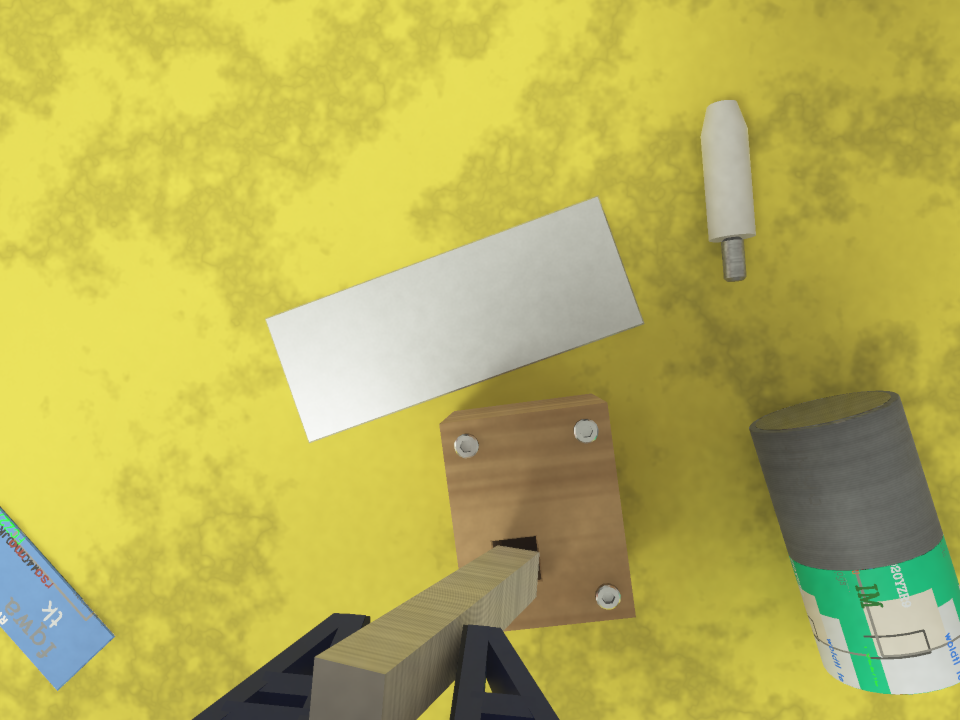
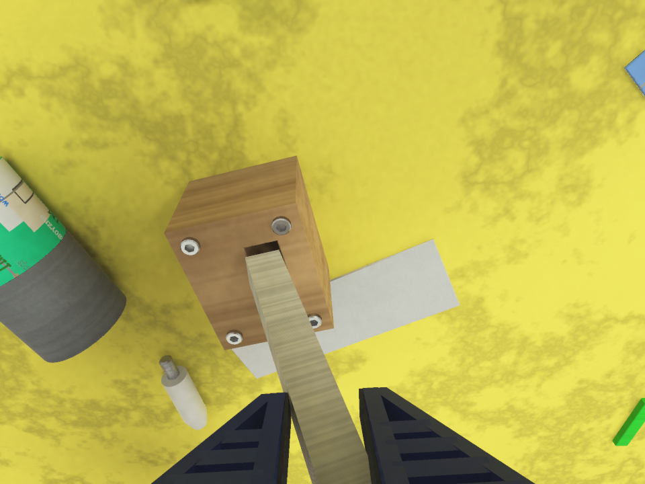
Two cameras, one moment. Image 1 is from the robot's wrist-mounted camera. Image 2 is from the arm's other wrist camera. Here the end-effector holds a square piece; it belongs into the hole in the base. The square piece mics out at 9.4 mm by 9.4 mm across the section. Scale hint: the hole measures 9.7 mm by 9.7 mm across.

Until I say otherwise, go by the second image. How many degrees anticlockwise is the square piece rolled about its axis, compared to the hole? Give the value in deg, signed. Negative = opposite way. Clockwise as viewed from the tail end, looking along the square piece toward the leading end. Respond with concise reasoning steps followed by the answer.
Across its leading end, its midline runs from (247, 270) to (280, 262)
Matched to the hole, that would run from (247, 273) to (279, 260)
So it's rolled about 11° clockwise
Final answer: -11
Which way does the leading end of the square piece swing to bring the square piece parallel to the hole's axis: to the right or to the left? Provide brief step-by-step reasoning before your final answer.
Leading end at (263, 266)
50 mm back along its center line: (321, 424)
If it were straight, that would be at (244, 428)
The difference has a component of 77.0 px to the right
At about 5.3 px/mm, that's 77.0 / 5.3 = 14.5 mm
Its tail end leans asin(14.5 / 50) = 17° that way, so its leading end points to the left
Final answer: Right
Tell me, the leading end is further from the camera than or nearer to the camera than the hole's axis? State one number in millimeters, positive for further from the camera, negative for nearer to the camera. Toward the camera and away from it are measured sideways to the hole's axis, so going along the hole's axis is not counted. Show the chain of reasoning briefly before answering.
The second image: leading end at (263, 266), hole at (265, 258)
The first image: leading end at (516, 570), hole at (516, 560)
Let g be the gap along the axis, d the offset away from the second image's camera, and s the offset to the right in the second image
s ≈ -0.2 mm
In the second image it looks 2.3 mm out along the axis: 0.58 g + 0.81 d = 2.3
In the first image it looks 2.1 mm out along the axis: 0.3 g - 0.93 d - 0.23 s = 2.1
Solving: g = 4.9 mm, d = -0.6 mm
Final answer: -0.6
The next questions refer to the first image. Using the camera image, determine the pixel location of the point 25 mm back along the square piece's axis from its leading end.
(476, 602)
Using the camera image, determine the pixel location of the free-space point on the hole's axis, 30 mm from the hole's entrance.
(515, 613)
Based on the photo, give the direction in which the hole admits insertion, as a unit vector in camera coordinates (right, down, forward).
[0.06, -0.01, 1.00]
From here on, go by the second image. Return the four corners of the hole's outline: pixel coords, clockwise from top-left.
(243, 248), (277, 241), (286, 268), (254, 274)
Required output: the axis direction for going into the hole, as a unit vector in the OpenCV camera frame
[-0.04, -0.55, 0.84]
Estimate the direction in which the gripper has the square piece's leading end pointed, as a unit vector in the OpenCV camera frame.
[-0.32, -0.56, 0.76]
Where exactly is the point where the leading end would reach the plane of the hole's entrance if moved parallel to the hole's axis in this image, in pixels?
(265, 256)
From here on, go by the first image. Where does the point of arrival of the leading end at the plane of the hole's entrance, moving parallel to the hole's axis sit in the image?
(516, 563)
